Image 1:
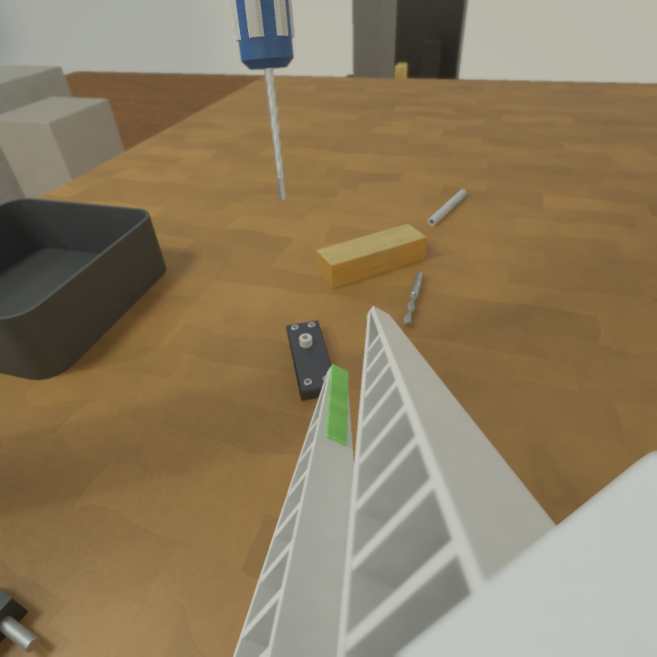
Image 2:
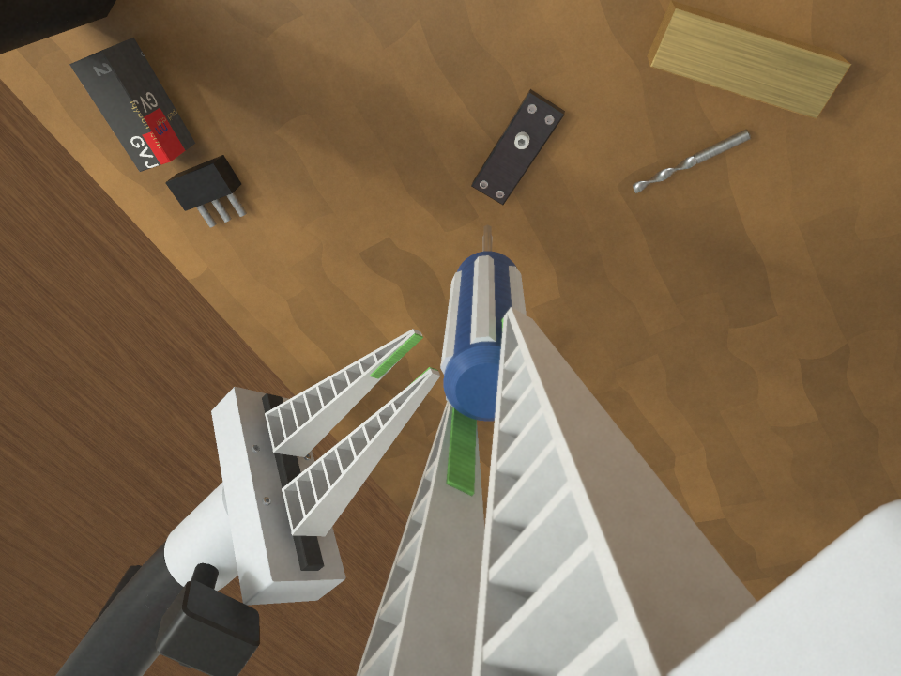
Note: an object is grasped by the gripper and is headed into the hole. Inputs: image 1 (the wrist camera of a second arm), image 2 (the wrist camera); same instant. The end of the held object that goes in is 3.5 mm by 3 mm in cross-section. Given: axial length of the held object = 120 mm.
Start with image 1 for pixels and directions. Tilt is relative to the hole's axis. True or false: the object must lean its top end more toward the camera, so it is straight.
True
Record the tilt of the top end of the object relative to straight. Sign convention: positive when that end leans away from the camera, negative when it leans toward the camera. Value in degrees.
12°
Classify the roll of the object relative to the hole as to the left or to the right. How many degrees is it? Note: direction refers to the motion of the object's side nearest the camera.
Can't tell exactly from this view: probably between 20 deg left and 15 deg right. A closer look or another angle would help.
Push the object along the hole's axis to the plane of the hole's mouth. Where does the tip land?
(299, 344)
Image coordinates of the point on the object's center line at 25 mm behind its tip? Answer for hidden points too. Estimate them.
(276, 140)
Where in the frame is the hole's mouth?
(305, 337)
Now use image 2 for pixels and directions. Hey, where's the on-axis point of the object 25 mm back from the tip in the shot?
(487, 249)
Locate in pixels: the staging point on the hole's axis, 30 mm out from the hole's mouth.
(516, 165)
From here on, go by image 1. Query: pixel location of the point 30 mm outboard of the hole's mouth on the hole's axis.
(301, 295)
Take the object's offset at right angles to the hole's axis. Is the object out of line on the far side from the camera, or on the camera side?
On the camera side, 5.9 mm.
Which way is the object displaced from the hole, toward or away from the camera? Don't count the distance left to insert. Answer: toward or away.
toward
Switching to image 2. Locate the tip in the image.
(487, 228)
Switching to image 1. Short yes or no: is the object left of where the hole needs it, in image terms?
Yes
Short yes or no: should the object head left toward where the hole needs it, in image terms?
No
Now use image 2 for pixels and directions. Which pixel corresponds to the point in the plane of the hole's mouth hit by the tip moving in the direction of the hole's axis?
(508, 147)
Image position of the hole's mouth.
(521, 142)
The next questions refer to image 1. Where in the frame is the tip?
(283, 199)
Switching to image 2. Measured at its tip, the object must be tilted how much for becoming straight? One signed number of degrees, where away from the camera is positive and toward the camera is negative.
-11°
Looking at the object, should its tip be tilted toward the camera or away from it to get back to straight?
toward
